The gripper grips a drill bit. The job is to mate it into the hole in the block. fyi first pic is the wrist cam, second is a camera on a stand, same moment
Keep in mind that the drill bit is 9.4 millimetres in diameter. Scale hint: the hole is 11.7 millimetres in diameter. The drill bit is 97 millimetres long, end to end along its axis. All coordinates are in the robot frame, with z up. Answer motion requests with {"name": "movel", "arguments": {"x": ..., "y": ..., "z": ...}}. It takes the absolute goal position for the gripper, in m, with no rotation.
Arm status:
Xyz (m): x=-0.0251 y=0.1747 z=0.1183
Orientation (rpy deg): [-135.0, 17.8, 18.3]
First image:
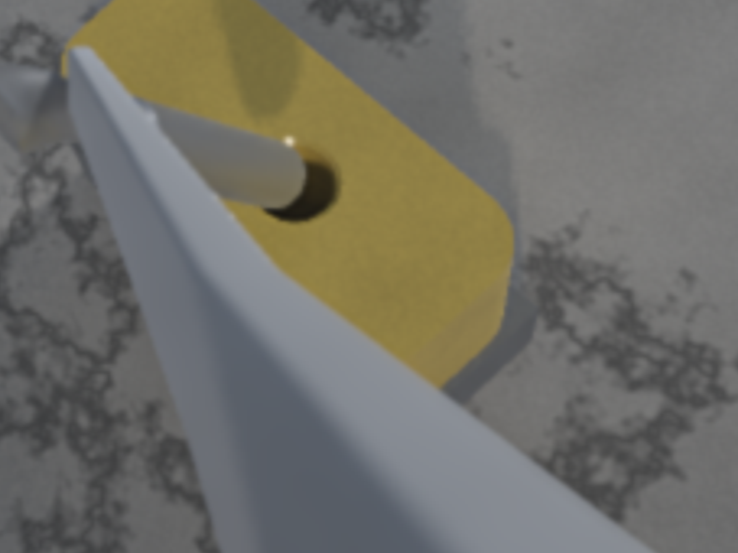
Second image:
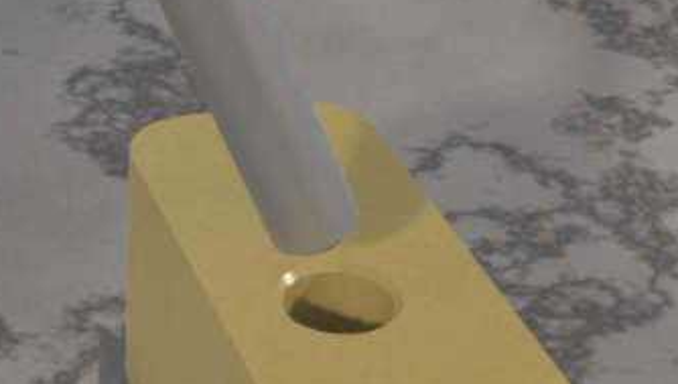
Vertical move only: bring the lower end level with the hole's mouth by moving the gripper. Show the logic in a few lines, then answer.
Now at x=-0.0251 y=0.1747 z=0.1183
Move by x=0.0000 y=0.0000 z=-0.0090
x: -0.0251 + 0.0000 = -0.0251
y: 0.1747 + 0.0000 = 0.1747
z: 0.1183 - 0.0090 = 0.1093
So: {"name": "movel", "arguments": {"x": -0.0251, "y": 0.1747, "z": 0.1093}}

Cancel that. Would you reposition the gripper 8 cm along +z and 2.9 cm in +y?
{"name": "movel", "arguments": {"x": -0.0251, "y": 0.2037, "z": 0.1983}}
